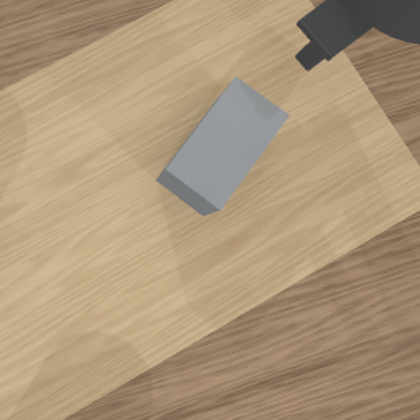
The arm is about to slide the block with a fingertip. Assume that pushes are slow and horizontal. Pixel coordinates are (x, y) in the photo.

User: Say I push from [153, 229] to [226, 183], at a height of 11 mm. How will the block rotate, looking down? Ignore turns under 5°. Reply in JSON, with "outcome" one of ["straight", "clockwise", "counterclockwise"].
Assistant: {"outcome": "counterclockwise"}

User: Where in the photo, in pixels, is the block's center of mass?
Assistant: [218, 149]

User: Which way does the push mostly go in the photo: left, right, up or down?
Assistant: right
